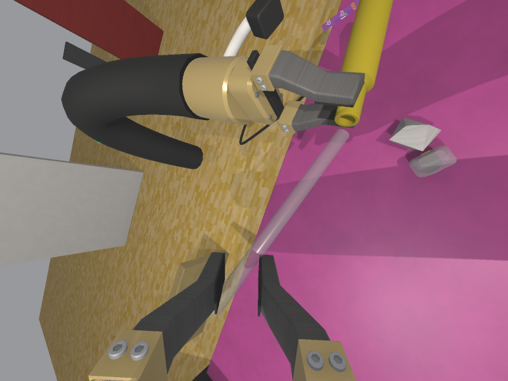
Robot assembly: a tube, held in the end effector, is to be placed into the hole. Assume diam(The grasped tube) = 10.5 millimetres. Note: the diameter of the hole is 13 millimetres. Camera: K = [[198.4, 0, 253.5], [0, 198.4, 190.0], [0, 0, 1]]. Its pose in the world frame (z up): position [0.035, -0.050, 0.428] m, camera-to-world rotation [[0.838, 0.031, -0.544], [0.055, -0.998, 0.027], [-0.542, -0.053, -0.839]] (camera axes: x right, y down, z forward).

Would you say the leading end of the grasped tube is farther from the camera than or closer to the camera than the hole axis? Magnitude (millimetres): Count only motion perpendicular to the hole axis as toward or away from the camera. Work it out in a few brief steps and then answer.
Tip at (342, 133), hole at (346, 120)
Gap along the axis ≈ 10.8 mm
Pushed straight in, it lands at (345, 121)
Its miss has a component of 1.4 px farther from the camera
Scale that way ≈ 0.76 px/mm
Offset = 1.4 / 0.76 = 1.8 mm
Final answer: farther, 1.8 mm

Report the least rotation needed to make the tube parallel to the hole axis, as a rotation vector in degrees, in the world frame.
[10, 4, 17]

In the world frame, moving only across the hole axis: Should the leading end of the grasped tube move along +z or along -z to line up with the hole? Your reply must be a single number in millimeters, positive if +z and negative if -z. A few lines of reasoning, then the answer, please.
Move right ≈ 0.2 mm, along [0.96, -0.18, -0.22]
Move farther from the camera ≈ -1.9 mm, along [-0.26, -0.23, -0.94]
z: 0.2 × -0.22 + -1.9 × -0.94 = 1.7 mm
Final answer: 1.7

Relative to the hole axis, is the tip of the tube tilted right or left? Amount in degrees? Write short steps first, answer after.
Tip at (342, 133)
50 mm back along its center line: (306, 183)
If it were straight, that would be at (328, 193)
The difference has a component of 23.2 px left
At about 1.39 px/mm, that's 23.2 / 1.39 = 16.7 mm
Its tail end leans asin(16.7 / 50) = 20° that way, so its tip points right
Final answer: right, 20°

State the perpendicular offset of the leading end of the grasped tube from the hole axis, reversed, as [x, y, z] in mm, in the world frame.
[0.7, 0.4, 1.7]

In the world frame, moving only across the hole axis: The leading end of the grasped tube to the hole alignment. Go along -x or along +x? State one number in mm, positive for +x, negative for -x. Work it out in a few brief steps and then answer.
Move right ≈ 0.2 mm, along [0.96, -0.18, -0.22]
Move farther from the camera ≈ -1.9 mm, along [-0.26, -0.23, -0.94]
x: 0.2 × 0.96 + -1.9 × -0.26 = 0.7 mm
Final answer: 0.7

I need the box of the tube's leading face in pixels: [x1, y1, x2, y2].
[336, 128, 349, 138]

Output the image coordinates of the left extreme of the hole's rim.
(337, 119)

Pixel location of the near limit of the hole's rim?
(347, 115)

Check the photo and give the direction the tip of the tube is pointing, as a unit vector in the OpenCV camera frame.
[0.61, -0.78, 0.13]

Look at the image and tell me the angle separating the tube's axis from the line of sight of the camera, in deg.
56°
